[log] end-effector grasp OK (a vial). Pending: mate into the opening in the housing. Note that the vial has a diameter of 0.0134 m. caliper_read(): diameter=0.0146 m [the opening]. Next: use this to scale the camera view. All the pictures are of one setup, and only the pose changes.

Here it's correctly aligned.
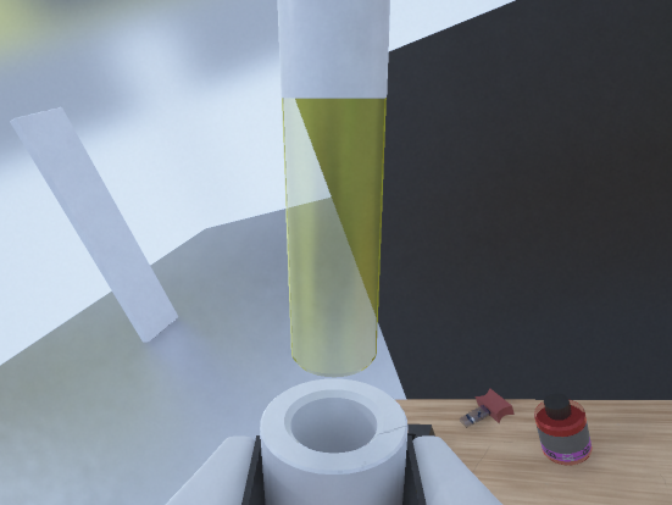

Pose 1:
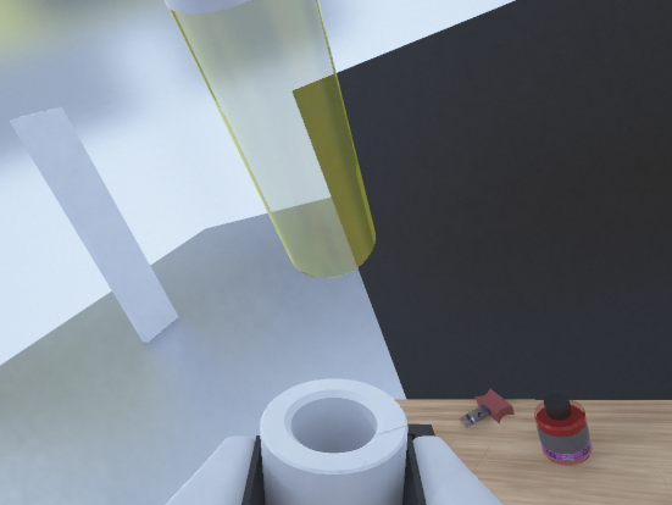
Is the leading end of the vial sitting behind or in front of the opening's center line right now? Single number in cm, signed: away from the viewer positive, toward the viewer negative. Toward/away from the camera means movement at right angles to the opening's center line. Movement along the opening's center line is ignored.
0.38

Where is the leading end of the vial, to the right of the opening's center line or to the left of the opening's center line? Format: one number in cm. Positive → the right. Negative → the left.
-0.01

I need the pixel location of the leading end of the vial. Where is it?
[333, 246]

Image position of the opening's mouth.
[333, 418]

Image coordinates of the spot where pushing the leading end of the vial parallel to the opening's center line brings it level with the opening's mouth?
[333, 404]

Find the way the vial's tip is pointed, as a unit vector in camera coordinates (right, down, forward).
[0.23, 0.58, 0.78]

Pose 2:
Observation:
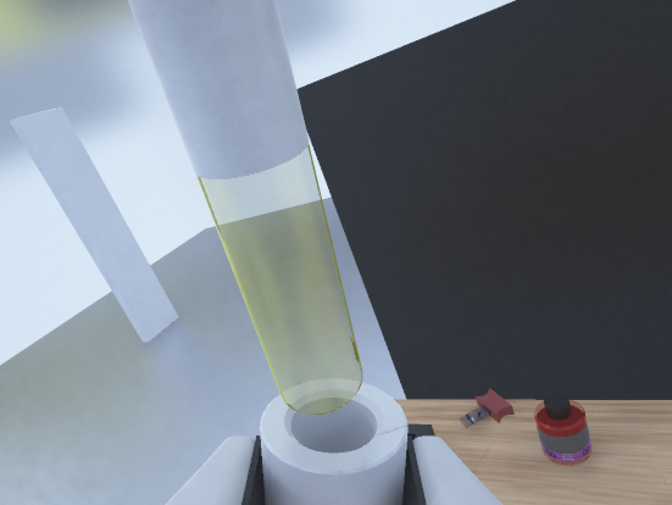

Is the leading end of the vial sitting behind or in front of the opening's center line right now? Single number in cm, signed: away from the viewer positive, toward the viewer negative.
-0.14

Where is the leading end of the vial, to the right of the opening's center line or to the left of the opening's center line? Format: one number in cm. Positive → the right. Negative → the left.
-0.18

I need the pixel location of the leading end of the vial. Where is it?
[322, 384]

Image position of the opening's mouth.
[333, 418]

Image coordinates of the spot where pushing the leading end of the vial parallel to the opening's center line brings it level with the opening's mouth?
[322, 423]

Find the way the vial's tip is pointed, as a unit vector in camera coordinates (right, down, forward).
[0.20, 0.81, 0.55]

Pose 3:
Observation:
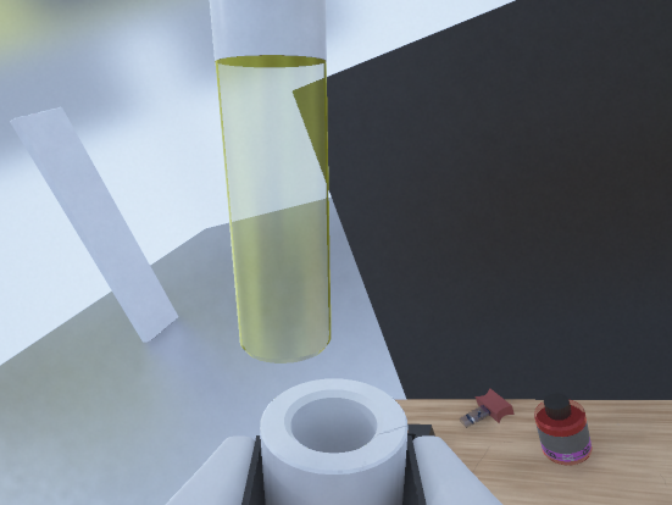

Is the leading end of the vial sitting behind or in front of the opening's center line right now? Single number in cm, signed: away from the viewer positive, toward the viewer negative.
-0.30

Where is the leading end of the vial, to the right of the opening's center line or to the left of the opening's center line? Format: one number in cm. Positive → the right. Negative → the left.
-0.72

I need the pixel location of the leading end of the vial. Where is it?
[286, 343]

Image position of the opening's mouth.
[333, 418]

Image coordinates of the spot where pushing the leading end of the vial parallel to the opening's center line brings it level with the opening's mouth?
[290, 431]

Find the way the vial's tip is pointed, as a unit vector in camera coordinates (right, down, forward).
[0.01, 0.94, 0.33]

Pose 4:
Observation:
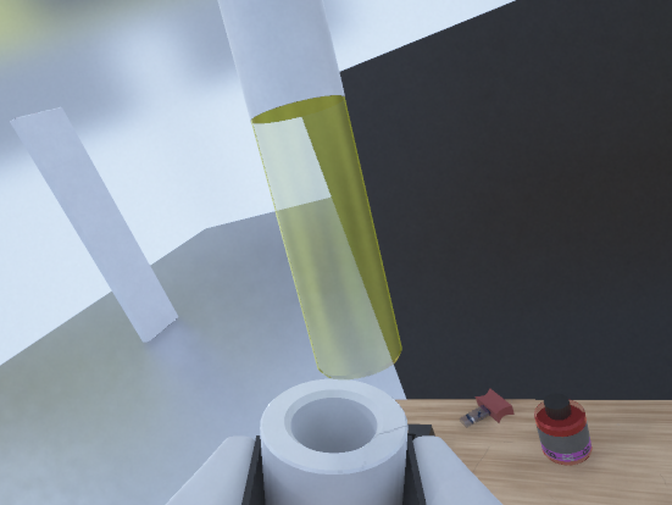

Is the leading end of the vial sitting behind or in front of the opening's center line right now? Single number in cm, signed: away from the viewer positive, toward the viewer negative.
-0.16

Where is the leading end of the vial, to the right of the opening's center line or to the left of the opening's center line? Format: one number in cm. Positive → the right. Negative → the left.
0.42

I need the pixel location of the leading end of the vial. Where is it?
[360, 361]

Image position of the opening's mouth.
[333, 418]

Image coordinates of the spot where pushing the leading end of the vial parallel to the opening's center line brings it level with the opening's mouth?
[359, 424]

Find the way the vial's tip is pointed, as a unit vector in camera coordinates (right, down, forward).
[0.24, 0.95, 0.20]

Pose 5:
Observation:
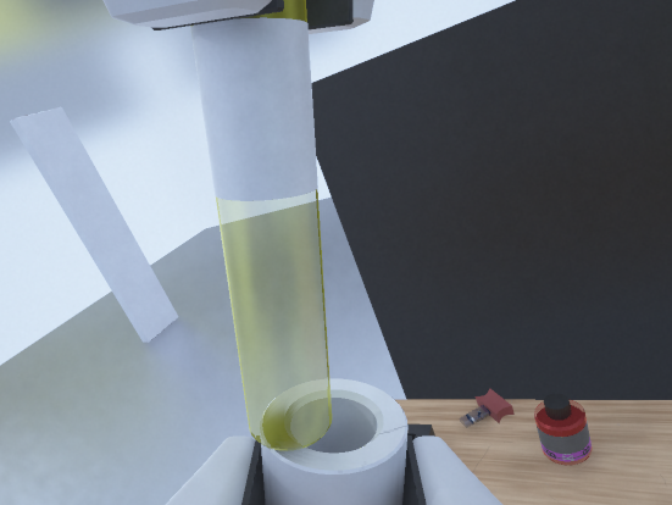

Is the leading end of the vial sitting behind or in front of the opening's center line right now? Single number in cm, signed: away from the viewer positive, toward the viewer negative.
-0.22

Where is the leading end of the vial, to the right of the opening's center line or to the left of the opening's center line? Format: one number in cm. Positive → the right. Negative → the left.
-0.70

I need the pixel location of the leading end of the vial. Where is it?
[291, 424]

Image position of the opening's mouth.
[333, 418]

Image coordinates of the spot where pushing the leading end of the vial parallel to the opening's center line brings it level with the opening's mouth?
[291, 428]

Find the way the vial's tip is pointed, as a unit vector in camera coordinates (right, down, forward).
[0.05, 0.93, 0.38]

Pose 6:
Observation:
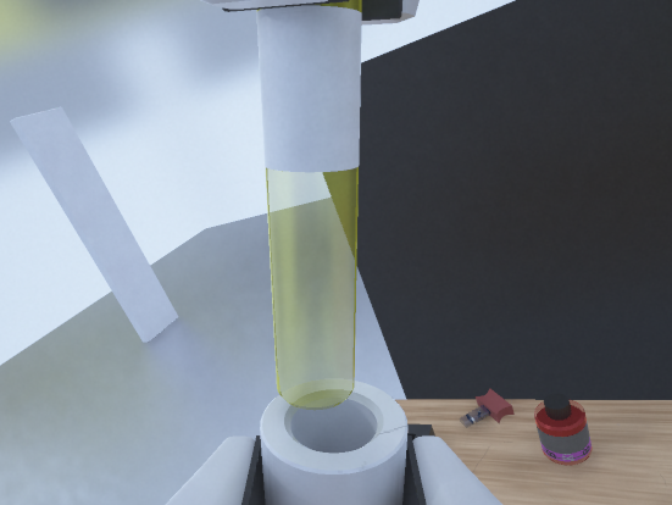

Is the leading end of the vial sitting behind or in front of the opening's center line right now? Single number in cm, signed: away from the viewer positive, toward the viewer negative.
0.44

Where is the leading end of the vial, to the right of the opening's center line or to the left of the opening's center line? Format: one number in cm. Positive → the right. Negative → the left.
-0.31

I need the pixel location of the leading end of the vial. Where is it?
[315, 388]

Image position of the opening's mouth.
[333, 418]

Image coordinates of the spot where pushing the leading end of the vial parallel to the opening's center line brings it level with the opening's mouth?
[316, 402]

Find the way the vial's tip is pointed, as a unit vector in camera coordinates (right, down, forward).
[0.00, 0.93, 0.37]

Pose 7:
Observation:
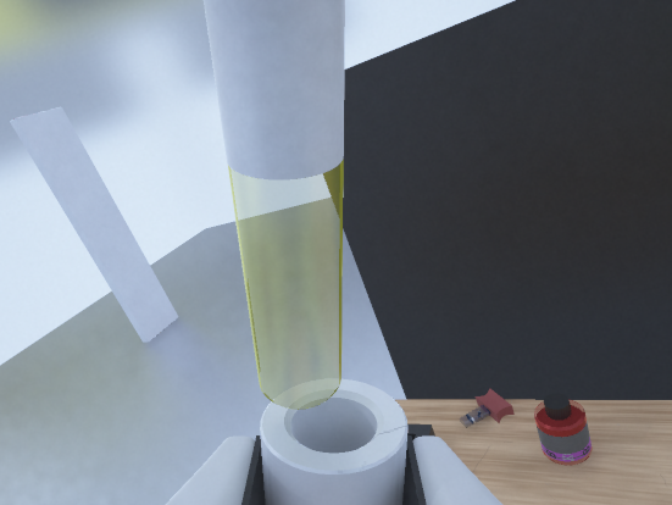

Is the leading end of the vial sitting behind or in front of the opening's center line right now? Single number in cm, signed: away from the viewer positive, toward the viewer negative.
0.11

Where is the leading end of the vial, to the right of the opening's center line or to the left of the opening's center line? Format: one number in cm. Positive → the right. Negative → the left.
-0.54

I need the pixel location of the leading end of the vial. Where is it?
[300, 379]

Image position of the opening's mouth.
[333, 418]

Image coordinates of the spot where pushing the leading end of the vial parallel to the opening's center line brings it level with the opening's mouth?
[301, 414]

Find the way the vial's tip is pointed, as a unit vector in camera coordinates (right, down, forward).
[0.00, 0.80, 0.59]
